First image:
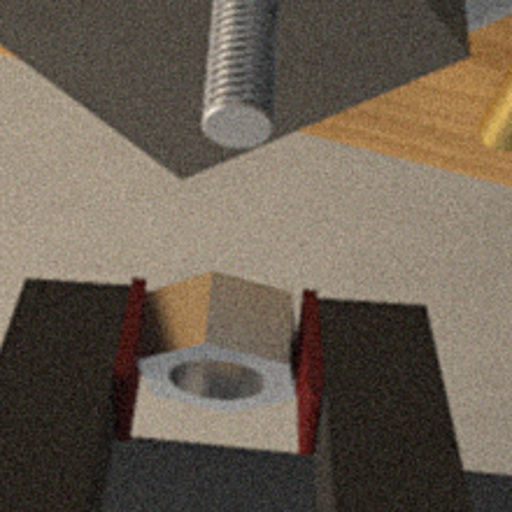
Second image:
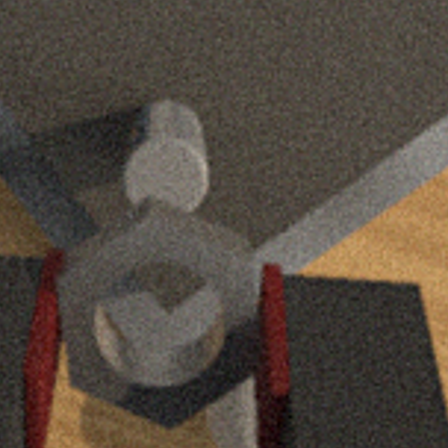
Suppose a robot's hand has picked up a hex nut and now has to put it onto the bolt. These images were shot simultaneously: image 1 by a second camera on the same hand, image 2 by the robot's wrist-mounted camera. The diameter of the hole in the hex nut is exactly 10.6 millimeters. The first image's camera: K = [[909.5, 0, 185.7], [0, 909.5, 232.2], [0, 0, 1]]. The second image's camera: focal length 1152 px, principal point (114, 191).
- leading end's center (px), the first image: (223, 310)
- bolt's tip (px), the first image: (237, 127)
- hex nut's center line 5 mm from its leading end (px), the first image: (219, 351)
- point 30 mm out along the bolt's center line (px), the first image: (223, 328)
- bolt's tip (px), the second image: (164, 179)
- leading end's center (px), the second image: (159, 295)
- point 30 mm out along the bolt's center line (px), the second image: (162, 242)
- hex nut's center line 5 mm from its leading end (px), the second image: (160, 312)
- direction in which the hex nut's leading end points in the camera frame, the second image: [0.04, -0.20, 0.98]
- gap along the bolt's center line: 30.1 mm
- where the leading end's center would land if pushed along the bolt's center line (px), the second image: (163, 221)
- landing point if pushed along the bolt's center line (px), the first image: (238, 104)
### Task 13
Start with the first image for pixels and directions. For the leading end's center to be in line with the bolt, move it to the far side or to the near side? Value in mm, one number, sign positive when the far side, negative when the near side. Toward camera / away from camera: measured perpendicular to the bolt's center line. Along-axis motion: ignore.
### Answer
+4.9
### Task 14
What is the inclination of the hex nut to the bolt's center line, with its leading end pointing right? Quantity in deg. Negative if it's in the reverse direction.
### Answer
+0.8
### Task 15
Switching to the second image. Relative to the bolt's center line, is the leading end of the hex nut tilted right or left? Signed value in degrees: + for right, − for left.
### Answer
-0.8
